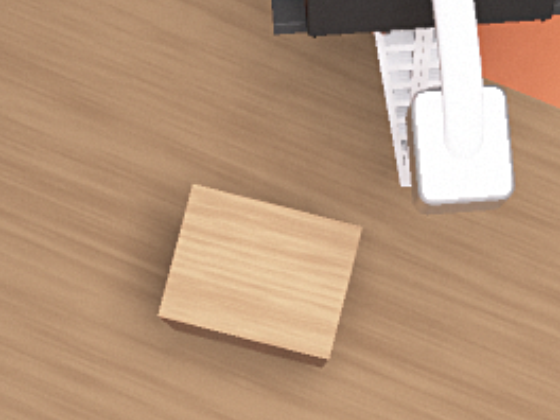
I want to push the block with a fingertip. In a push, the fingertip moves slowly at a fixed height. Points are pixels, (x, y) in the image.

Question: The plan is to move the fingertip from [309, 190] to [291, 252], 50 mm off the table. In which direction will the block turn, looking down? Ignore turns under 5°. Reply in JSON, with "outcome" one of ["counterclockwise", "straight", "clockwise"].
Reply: {"outcome": "clockwise"}

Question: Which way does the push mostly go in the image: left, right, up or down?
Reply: down
